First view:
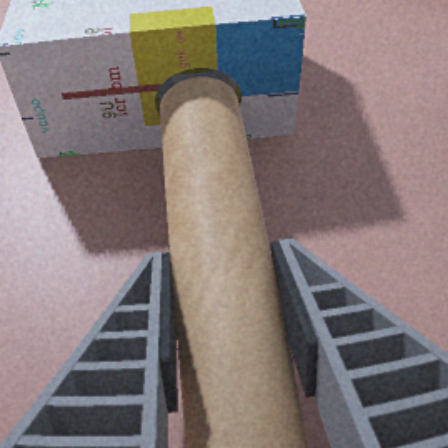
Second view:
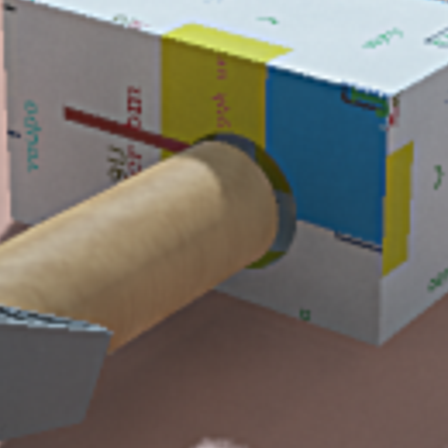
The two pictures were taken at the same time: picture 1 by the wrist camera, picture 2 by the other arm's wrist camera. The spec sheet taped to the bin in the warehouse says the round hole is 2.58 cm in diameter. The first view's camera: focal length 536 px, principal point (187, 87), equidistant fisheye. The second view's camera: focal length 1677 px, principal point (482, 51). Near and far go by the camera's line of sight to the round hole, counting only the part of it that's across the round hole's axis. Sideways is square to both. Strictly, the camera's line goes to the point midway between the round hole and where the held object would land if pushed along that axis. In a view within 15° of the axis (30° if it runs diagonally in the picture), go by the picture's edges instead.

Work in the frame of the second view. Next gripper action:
It's lined up and straight, so slide it straight in.
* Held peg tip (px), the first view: (199, 107)
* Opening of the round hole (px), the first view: (198, 101)
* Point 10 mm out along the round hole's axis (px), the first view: (201, 125)
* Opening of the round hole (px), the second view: (236, 201)
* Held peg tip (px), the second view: (224, 203)
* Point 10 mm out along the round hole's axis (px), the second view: (201, 221)
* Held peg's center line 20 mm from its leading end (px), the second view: (151, 245)
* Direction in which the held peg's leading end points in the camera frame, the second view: [0.47, -0.27, 0.84]
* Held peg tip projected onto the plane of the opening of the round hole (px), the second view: (236, 196)
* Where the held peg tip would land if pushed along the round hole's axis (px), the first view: (198, 98)
